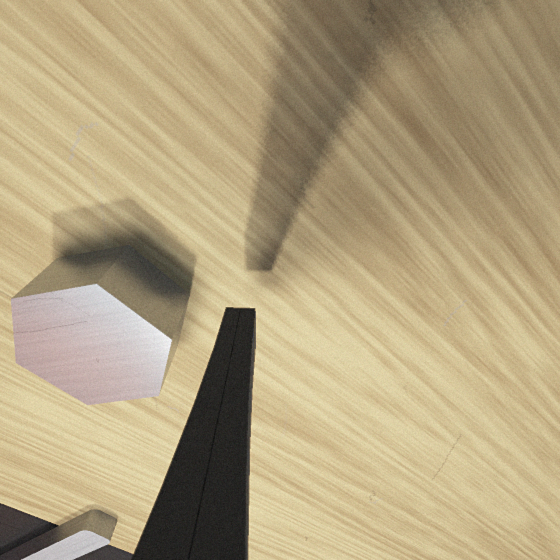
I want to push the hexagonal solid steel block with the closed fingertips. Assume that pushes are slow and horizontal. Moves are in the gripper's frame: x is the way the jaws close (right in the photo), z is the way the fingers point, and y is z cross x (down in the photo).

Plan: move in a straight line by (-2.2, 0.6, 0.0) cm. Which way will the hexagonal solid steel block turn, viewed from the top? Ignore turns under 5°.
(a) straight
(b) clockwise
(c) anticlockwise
a
